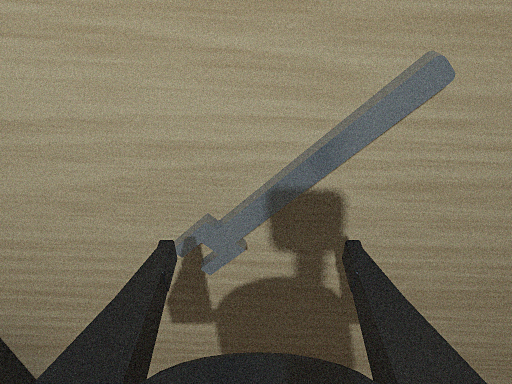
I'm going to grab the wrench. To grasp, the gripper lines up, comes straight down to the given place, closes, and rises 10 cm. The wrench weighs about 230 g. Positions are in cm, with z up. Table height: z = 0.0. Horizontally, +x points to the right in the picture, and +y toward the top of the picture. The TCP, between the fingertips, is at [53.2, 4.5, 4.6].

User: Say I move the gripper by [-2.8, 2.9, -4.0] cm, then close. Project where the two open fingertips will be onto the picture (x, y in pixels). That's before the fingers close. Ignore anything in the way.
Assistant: [132, 159] and [285, 159]

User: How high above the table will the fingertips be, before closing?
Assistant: 0.6 cm

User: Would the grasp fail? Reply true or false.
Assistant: true

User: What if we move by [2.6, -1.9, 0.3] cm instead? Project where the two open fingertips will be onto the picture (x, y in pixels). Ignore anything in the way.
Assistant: [229, 278] and [388, 278]

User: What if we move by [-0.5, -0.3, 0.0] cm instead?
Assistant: [166, 253] and [331, 254]
